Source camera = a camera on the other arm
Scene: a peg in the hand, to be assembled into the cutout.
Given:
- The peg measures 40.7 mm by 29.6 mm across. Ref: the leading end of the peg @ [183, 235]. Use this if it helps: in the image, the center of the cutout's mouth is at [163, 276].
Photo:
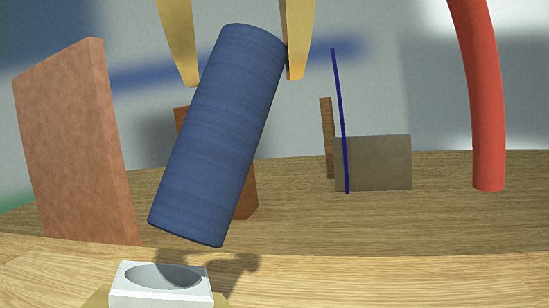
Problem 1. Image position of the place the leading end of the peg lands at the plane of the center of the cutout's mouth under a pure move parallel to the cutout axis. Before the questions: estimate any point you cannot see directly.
[179, 279]
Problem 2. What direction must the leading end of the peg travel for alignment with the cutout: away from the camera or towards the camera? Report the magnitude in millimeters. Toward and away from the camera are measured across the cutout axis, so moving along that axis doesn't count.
away, 2.2 mm
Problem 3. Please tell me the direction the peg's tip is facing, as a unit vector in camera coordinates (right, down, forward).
[-0.34, 0.94, -0.05]
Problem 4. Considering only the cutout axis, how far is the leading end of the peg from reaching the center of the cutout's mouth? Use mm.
24.7 mm
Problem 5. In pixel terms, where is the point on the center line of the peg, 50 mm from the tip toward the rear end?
[216, 144]
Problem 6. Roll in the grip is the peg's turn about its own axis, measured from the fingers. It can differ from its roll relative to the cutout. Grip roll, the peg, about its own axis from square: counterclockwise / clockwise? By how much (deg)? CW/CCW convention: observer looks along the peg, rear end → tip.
counterclockwise, 6.0°
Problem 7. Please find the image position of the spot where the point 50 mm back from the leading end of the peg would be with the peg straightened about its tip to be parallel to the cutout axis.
[193, 136]
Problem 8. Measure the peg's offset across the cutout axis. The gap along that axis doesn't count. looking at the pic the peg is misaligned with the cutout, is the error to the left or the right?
to the right
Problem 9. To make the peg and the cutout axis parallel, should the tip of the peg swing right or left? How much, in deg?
right, 14.8°
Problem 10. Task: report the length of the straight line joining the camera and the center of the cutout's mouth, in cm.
17.6 cm
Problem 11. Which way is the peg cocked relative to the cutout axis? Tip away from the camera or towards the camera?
towards
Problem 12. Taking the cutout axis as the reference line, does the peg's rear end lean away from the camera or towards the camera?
away
